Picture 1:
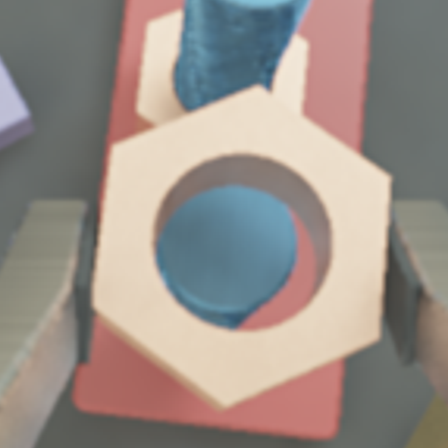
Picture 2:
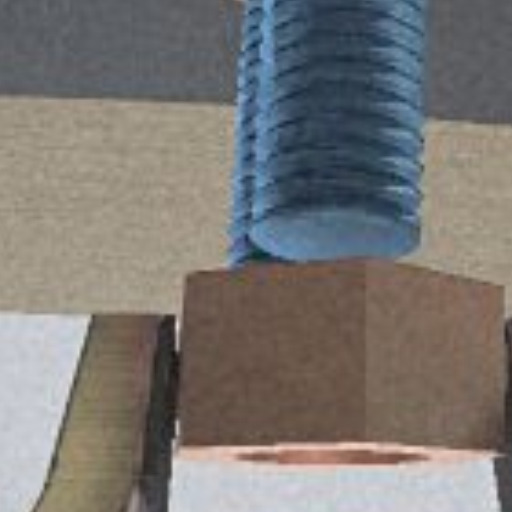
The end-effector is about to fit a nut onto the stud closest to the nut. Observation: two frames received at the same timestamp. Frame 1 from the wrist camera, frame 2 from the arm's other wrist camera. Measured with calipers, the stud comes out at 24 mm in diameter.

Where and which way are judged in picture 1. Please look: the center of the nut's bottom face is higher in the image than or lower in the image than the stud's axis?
Lower

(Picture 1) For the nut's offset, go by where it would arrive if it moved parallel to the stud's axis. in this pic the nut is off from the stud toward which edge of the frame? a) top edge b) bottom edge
b

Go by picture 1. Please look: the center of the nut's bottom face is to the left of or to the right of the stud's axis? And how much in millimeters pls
Right, 0.1 mm

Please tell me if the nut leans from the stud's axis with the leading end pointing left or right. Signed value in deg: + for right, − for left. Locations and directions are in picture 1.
2

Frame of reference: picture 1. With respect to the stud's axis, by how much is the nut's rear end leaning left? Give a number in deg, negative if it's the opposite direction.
2

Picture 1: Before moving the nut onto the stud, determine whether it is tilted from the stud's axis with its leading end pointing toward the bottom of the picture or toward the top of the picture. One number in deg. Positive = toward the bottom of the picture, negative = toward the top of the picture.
1

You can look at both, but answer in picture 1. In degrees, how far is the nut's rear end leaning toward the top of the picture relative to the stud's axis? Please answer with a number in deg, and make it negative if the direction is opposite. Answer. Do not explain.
1
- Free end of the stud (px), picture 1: [228, 240]
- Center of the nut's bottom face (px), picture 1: [234, 265]
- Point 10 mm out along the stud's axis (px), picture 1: [234, 230]
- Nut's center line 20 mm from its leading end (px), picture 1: [242, 240]
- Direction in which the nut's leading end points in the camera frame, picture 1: [0.00, 0.25, 0.97]
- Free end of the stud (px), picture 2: [334, 243]
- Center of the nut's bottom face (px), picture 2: [333, 298]
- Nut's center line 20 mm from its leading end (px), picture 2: [332, 455]
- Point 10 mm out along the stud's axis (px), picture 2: [331, 315]
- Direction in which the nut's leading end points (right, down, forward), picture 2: [0.01, -0.99, 0.13]
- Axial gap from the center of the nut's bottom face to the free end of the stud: 8.9 mm
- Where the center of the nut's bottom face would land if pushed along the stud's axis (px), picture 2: [336, 231]
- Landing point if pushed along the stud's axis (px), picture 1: [229, 273]

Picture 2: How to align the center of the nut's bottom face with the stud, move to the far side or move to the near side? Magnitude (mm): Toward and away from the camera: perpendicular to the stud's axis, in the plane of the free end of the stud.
Far side, 5.3 mm

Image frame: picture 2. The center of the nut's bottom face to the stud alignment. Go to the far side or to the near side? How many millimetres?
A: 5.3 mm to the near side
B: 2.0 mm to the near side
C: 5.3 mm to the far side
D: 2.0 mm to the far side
C
